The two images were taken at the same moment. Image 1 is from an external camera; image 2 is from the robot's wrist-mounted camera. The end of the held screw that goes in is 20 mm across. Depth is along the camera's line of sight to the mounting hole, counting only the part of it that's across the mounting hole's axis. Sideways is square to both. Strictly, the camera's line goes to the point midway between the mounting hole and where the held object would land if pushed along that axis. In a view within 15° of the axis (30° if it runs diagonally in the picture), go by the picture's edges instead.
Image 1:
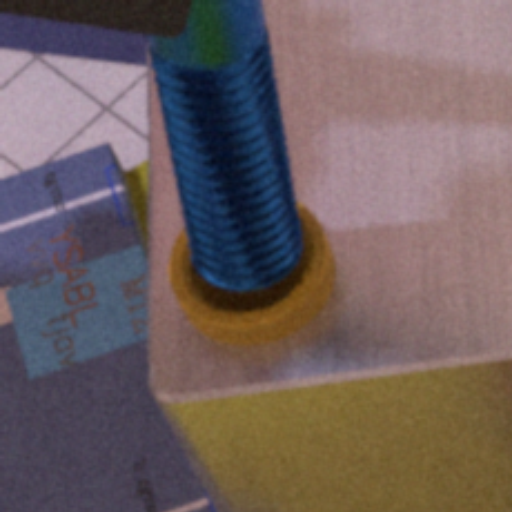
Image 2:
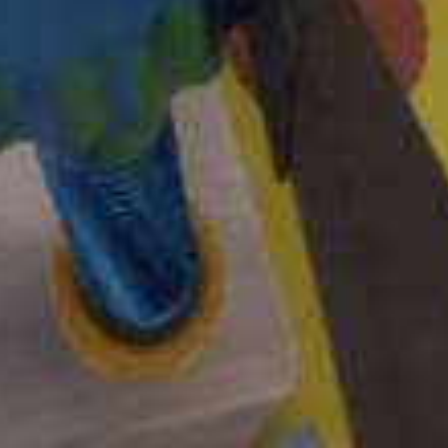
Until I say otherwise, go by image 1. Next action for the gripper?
Tilt the held screw's upper end 9° to the left and 5° nearer to the camera, pivoting on its tip. Then guide it straight in.

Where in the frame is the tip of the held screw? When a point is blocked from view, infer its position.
(247, 252)

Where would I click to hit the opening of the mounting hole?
(247, 257)

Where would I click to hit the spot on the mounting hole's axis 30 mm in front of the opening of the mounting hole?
(203, 161)

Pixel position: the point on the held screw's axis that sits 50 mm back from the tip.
(210, 52)

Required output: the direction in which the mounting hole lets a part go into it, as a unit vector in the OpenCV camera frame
[0.05, 0.46, 0.88]

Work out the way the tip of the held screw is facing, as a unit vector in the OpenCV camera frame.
[-0.06, 0.59, 0.81]

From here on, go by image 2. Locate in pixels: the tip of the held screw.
(137, 260)

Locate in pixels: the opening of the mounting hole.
(137, 266)

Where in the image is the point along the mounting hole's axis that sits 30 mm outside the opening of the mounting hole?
(148, 211)

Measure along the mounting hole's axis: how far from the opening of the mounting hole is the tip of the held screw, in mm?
2 mm

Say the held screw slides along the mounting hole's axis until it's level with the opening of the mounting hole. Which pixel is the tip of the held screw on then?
(137, 263)

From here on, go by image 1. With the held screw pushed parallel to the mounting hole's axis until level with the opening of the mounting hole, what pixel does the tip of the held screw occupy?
(250, 257)

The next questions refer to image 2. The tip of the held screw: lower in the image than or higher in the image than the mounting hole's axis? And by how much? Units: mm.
0 mm
